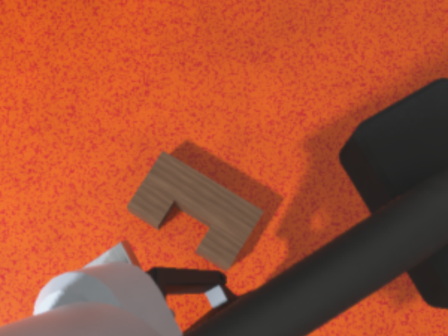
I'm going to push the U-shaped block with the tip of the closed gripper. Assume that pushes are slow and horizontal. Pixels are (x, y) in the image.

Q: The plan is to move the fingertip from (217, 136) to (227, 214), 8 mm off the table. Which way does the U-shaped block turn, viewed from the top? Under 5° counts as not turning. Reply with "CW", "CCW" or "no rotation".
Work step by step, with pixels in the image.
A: In the image, it goes mostly down.
The center of mass is at (196, 208).
The push's line passes right of the center of mass.
Pushing down, right of the center of mass, turns it clockwise.
Answer: CW
